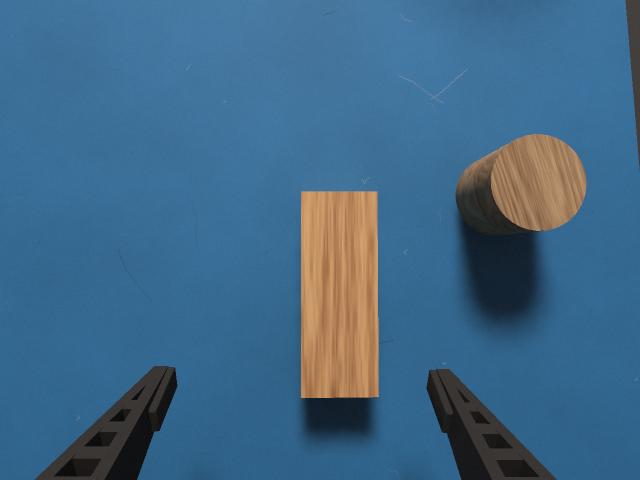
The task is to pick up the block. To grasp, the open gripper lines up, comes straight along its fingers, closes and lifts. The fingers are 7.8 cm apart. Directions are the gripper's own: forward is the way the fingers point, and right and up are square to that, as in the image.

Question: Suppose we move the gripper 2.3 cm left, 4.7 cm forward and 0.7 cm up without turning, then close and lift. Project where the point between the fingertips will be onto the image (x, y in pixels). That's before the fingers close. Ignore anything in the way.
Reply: [248, 283]

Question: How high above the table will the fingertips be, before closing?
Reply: 0.7 cm

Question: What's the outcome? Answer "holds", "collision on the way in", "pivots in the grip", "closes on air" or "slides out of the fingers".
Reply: collision on the way in

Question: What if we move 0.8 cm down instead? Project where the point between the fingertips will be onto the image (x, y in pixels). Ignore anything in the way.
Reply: [302, 397]

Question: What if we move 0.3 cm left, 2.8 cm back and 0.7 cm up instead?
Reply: [291, 431]

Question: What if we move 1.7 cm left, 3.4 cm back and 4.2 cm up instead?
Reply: [217, 326]

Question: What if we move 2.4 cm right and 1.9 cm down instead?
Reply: [375, 423]

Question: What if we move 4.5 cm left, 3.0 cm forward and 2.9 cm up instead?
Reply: [175, 251]
